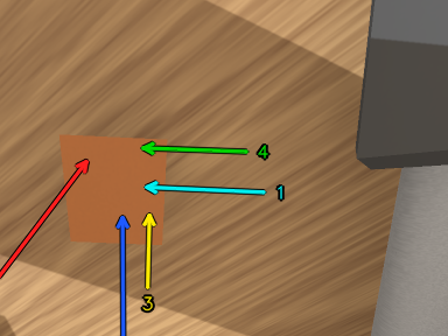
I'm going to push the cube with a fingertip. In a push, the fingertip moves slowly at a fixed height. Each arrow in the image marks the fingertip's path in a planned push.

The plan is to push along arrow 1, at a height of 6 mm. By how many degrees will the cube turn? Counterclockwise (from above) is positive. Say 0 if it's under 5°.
0
